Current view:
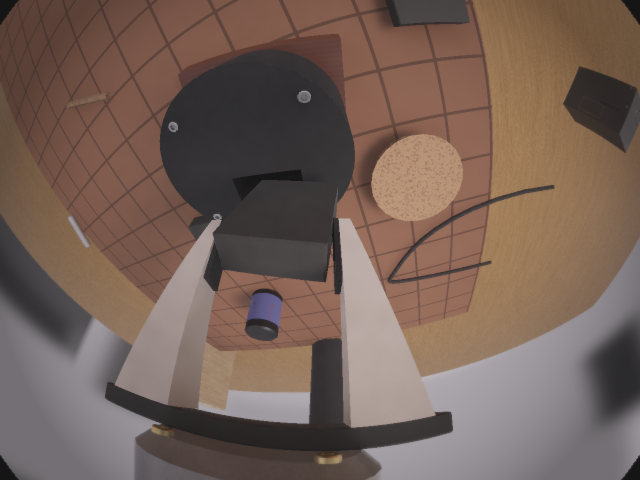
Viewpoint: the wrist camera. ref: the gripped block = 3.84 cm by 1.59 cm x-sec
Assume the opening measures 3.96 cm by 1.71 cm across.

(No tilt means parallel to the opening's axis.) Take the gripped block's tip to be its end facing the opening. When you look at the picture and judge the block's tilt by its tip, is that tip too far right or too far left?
The tip is too far right.
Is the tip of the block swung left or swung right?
It's swung right.
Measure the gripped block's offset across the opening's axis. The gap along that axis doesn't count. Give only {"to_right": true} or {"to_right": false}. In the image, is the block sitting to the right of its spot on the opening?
{"to_right": true}
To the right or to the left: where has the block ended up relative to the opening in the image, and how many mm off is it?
To the right, 17.3 mm
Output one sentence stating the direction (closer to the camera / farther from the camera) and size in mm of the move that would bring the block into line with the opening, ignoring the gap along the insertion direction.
Move it 7.8 mm farther from the camera.
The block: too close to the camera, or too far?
Too close
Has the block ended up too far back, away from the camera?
No
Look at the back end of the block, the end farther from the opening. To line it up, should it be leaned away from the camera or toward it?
Away
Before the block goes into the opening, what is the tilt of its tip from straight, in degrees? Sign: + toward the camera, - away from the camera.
-14.6°
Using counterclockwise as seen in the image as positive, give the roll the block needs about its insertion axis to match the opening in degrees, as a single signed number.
6.0
